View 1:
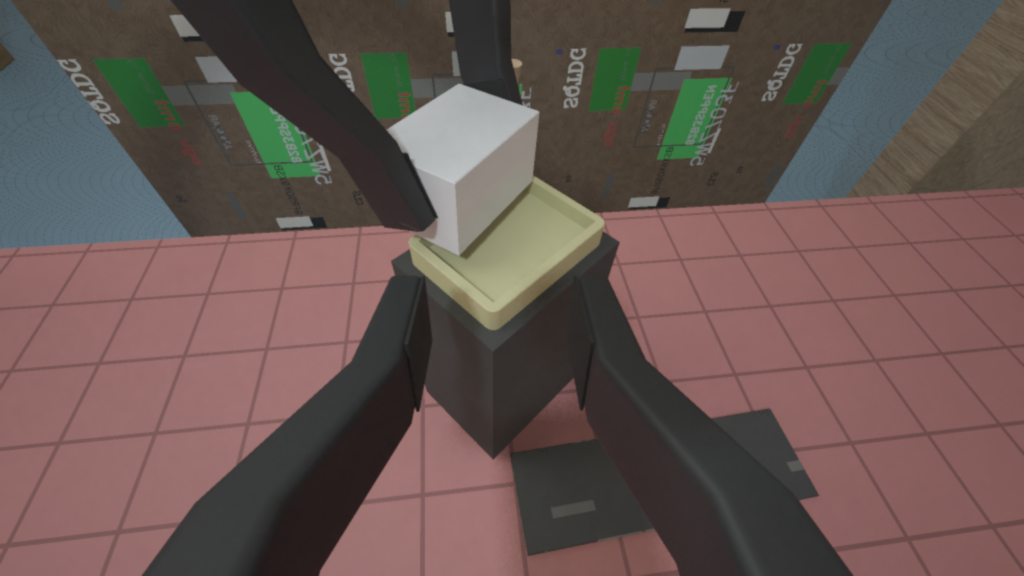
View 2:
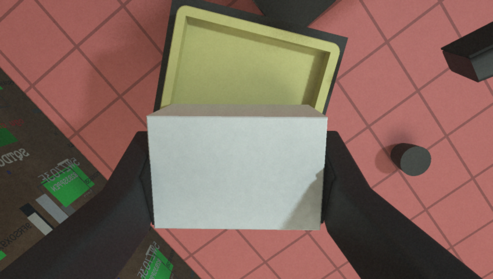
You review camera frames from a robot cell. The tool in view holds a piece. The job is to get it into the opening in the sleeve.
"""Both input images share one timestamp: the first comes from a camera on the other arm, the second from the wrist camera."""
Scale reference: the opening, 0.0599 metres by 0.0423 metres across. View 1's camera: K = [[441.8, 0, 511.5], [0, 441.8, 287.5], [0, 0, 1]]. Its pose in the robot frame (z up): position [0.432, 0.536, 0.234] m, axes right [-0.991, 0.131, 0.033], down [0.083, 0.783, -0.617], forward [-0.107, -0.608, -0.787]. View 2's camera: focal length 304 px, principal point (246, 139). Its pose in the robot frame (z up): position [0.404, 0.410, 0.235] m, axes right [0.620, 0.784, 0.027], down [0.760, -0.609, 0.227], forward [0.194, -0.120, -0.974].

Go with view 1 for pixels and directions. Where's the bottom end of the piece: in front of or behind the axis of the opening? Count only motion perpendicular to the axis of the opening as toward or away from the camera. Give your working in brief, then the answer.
Leading end at (460, 198), opening at (509, 230)
Gap along the axis ≈ 2.2 mm
Pushed straight in, it lands at (460, 202)
Its miss has a component of 28.5 px away from the viewer
Scale that way ≈ 1.65 px/mm
Offset = 28.5 / 1.65 = 17.3 mm
=> Behind
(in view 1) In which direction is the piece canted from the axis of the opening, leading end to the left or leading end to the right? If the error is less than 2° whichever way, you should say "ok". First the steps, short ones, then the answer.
Leading end at (460, 198)
30 mm back along its center line: (457, 134)
If it were straight, that would be at (455, 135)
The difference has a component of 1.7 px to the right
At about 2.71 px/mm, that's 1.7 / 2.71 = 0.6 mm
Its rear end leans asin(0.6 / 30) = 1° that way, so its leading end points to the left
=> ok
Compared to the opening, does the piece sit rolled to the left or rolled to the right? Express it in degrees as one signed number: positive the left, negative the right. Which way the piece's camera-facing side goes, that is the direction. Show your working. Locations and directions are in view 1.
Across its leading end, its midline runs from (424, 182) to (498, 215)
Matched to the opening, that would run from (431, 178) to (492, 221)
So it's rolled about 13° to the right
=> -13
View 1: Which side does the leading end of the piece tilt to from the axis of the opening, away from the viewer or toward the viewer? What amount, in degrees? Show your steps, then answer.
If it were straight, the piece would be seen about 50° from end-on
It's seen about 52° from end-on
Its rear end leans 52 - 50 = 2° away from the viewer, so its leading end points toward the viewer
=> Toward, 2°
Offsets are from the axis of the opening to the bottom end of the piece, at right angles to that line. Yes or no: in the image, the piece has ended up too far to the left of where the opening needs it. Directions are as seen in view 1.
Yes
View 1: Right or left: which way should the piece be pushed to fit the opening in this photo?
It should be pushed to the right.
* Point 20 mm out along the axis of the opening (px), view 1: (511, 192)
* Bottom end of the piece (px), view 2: (240, 148)
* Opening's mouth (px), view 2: (247, 86)
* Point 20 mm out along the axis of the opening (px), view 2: (249, 89)
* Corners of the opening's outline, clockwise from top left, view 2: (185, 15), (330, 52), (302, 149), (167, 119)
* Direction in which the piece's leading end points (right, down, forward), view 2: [0.01, -0.23, 0.97]
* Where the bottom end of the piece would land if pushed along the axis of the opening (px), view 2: (240, 147)
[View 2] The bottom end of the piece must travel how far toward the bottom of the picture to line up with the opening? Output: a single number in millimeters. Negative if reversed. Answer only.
-26.3
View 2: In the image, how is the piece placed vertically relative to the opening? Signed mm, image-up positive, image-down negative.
-26.3 mm
